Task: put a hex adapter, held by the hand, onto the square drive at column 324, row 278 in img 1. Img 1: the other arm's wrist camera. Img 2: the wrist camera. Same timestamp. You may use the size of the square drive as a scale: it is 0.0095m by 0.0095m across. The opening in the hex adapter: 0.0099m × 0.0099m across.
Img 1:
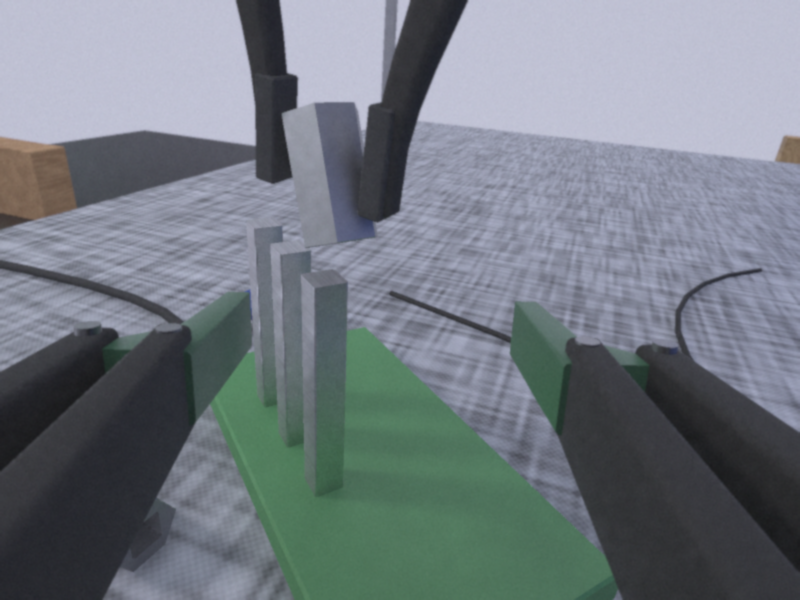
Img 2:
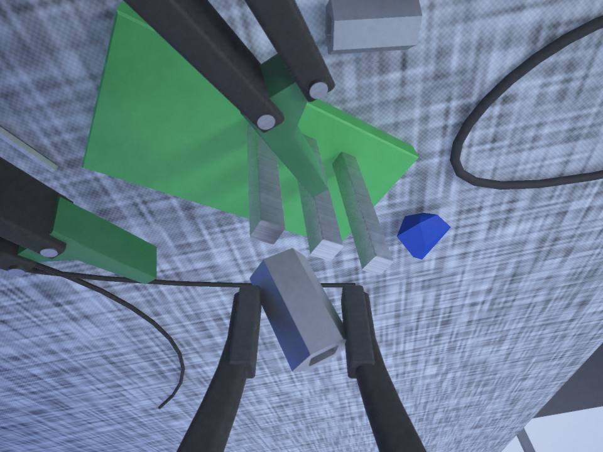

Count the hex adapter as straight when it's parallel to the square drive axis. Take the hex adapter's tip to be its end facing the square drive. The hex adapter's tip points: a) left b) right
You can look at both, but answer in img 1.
b
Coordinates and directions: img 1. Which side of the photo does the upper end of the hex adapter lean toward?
The left.
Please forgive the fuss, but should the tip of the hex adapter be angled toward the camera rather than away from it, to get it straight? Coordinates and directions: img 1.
No
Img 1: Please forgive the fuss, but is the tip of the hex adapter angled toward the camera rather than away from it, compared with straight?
Yes
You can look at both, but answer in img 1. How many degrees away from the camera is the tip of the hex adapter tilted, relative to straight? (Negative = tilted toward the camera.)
-20.1°
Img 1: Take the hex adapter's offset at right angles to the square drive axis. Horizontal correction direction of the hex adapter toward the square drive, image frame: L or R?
L
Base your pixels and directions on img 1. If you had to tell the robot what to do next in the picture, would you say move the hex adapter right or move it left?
I'd say move it left.
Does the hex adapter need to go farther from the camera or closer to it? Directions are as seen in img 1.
Closer to the camera, by 11.0 mm.
